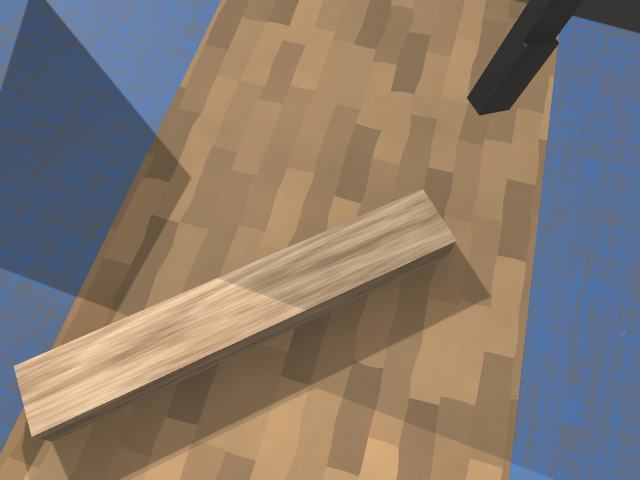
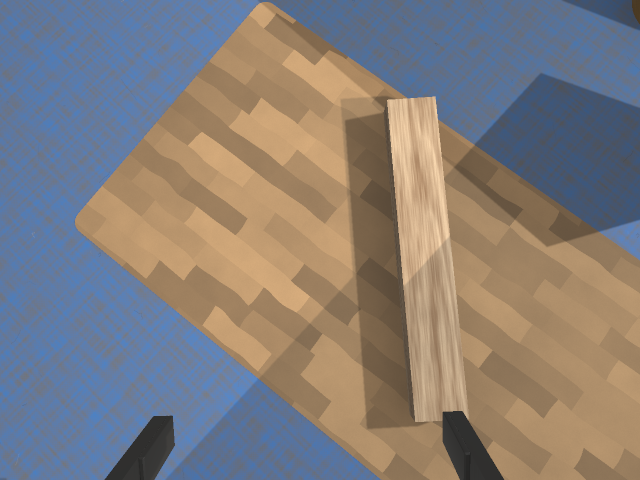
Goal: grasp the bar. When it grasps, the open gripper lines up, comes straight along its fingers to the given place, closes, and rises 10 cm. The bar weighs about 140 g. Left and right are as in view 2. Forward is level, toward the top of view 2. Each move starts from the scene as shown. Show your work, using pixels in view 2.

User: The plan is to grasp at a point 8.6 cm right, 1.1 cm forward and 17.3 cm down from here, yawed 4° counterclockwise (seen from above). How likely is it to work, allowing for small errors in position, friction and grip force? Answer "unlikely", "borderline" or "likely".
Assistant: Open fingertips: (363, 356) and (495, 344)
Their height above the table: 1.3 cm
Way in: clear.
The fingers overlap it by 1.3 cm from their tips.
Width at the pads: 3.9 cm
Once gripped, the pads press on it head-on.
Weight: about 140 g
Center of mass: (422, 252)
The pads can hold that.
Answer: likely

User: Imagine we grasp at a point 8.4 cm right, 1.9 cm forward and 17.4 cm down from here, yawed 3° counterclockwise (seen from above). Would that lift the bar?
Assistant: Open fingertips: (360, 344) and (491, 335)
Their height above the table: 1.1 cm
Way in: clear.
The fingers overlap it by 1.5 cm from their tips.
Width at the pads: 3.9 cm
Once gripped, the pads press on it head-on.
Weight: about 140 g
Center of mass: (422, 252)
The pads can hold that.
Answer: Yes.

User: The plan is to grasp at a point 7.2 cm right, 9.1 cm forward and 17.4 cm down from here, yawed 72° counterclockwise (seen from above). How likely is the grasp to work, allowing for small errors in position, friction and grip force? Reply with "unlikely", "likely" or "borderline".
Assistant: Open fingertips: (390, 310) and (424, 189)
Their height above the table: 1.2 cm
Way in: a finger hits the bar at (439, 188).
Answer: unlikely

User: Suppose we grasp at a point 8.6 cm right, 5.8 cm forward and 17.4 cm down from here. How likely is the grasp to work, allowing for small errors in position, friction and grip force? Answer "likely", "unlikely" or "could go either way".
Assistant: Open fingertips: (362, 290) and (491, 287)
Their height above the table: 1.2 cm
Way in: clear.
The fingers overlap it by 1.4 cm from their tips.
Width at the pads: 3.9 cm
Once gripped, the pads press on it head-on.
Weight: about 140 g
Center of mass: (422, 252)
The pads can hold that.
Answer: likely

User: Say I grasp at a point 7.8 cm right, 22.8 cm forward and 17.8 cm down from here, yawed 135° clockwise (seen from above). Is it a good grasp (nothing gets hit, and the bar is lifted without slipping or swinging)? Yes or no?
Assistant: Open fingertips: (368, 133) and (448, 52)
Their height above the table: 0.7 cm
Way in: clear.
The fingers overlap it by 1.7 cm from their tips.
They only catch its edge, so the first finger pushes it aside.
Answer: No

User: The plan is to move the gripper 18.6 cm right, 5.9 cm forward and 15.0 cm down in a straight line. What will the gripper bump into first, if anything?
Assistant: Path of the gripper's tip: (307, 428) to (568, 287)
Height above the table: 18.5 cm to 3.5 cm
Nothing is in the way.
Answer: Nothing
